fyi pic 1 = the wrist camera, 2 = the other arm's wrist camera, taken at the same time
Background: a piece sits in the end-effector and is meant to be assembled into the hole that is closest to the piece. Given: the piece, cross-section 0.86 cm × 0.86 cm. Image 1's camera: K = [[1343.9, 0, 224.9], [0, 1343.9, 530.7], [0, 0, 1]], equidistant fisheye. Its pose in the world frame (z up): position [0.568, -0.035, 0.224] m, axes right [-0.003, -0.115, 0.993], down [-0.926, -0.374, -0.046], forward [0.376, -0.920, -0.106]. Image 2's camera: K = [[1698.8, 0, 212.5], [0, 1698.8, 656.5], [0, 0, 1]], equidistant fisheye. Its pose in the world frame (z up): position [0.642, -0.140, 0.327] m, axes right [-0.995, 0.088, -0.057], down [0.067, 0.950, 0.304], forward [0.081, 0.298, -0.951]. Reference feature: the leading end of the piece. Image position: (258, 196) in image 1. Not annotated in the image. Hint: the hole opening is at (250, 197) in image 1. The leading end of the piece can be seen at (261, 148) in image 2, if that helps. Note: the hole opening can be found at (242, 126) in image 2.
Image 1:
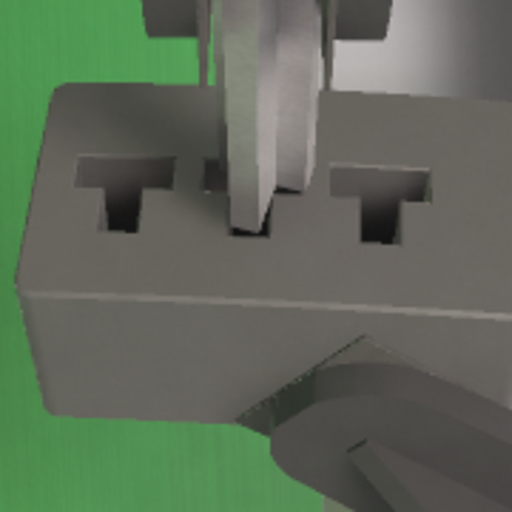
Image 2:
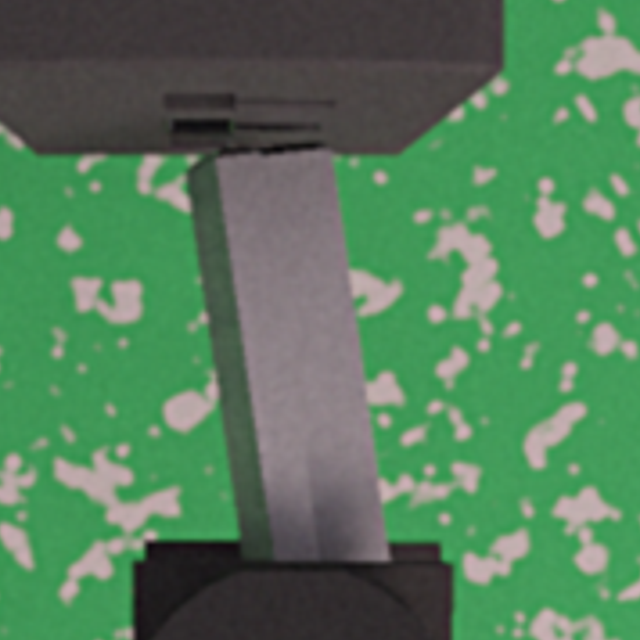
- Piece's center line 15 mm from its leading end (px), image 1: (257, 103)
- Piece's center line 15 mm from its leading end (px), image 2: (294, 374)
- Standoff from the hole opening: 1.5 mm
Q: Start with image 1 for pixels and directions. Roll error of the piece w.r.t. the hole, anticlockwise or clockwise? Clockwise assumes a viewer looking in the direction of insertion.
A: Clockwise
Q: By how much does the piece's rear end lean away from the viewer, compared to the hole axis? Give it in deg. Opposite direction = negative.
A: -8.5
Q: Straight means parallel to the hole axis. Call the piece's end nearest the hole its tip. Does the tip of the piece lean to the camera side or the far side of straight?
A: It leans to the far side, by 8.5°.
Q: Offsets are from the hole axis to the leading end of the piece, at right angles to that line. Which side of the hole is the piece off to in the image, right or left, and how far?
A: Right, 0.7 mm
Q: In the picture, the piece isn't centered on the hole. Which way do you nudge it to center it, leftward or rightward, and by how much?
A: Leftward, 0.7 mm
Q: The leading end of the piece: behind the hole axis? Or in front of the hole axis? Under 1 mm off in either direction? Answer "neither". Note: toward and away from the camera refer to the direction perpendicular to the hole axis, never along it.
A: In front
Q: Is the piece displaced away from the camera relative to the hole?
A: No
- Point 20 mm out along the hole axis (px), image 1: (251, 46)
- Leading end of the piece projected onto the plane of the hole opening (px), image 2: (261, 125)
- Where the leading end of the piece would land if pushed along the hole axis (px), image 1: (257, 206)
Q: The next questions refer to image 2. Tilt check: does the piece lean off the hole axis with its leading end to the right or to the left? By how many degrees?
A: 8.5° left
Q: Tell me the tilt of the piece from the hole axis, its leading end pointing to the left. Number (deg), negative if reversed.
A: 8.5
